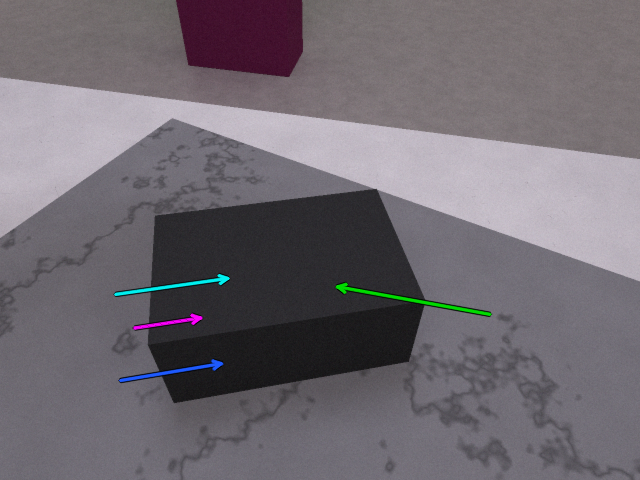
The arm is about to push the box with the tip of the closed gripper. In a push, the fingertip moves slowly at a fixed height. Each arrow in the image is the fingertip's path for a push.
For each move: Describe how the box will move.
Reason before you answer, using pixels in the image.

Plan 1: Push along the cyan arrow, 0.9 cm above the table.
Center of mass: (282, 288)
Path: (115, 294) to (227, 278)
Looking along the push, its line passes 3.0 cm left of the center of mass.
Pushing on the left turns it clockwise.
Answer: It slides, and turns clockwise by about 10° (seen from above).
